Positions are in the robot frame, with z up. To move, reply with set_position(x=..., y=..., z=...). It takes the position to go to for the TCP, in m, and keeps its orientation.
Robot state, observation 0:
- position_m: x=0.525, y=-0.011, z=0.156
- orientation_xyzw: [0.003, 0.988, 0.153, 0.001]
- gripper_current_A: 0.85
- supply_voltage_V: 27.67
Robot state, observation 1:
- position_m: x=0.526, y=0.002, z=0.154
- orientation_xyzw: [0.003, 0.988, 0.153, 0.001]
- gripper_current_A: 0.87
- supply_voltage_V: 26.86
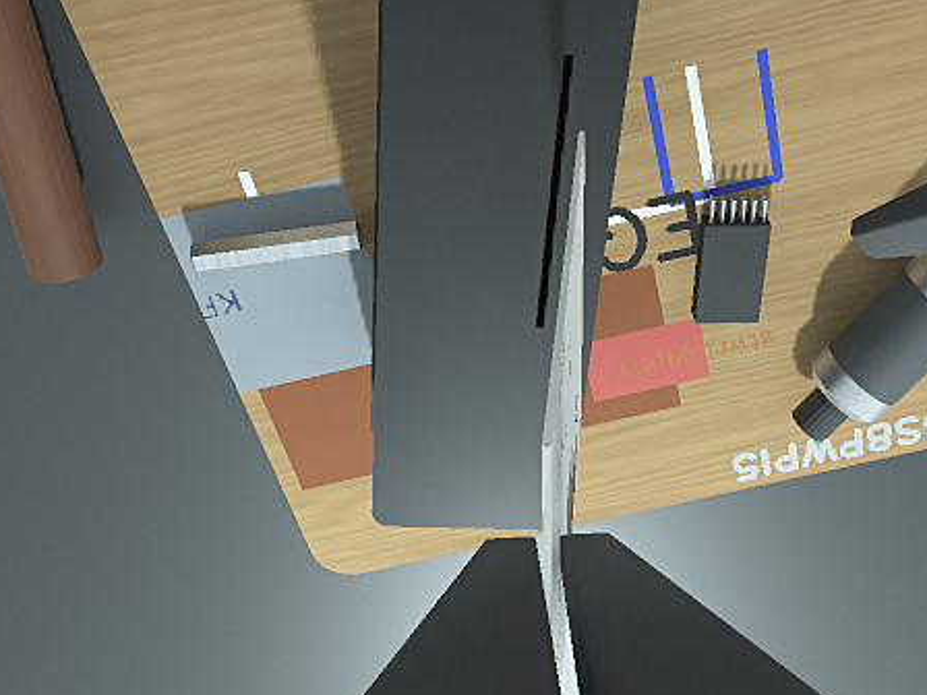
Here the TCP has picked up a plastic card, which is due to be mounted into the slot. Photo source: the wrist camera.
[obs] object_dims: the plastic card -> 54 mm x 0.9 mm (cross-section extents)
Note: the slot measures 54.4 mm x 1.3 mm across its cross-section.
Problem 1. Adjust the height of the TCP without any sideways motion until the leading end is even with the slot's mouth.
set_position(x=0.526, y=0.002, z=0.133)

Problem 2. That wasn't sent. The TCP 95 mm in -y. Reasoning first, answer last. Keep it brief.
Now at x=0.526, y=0.002, z=0.154
Move by x=0.000, y=-0.095, z=0.000
x: 0.526 + 0.000 = 0.526
y: 0.002 - 0.095 = -0.093
z: 0.154 + 0.000 = 0.154
So: set_position(x=0.526, y=-0.093, z=0.154)
